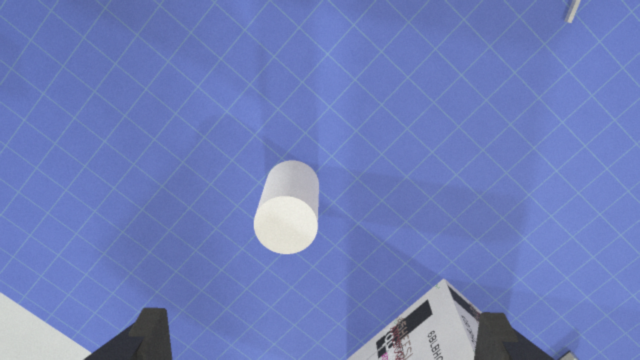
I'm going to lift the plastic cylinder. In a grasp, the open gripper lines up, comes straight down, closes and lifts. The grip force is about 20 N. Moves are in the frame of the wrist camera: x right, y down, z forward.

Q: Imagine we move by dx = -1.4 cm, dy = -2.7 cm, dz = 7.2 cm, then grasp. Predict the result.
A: It's held firmly, and lifts cleanly.

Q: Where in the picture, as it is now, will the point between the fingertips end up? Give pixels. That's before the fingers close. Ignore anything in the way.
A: [286, 216]

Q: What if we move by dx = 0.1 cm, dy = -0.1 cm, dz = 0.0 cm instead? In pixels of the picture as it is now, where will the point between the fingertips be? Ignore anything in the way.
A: [325, 334]

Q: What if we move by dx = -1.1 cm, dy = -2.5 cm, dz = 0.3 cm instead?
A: [280, 243]

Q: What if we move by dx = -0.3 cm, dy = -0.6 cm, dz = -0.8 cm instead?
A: [310, 323]

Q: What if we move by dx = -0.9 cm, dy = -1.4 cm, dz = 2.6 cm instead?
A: [292, 269]
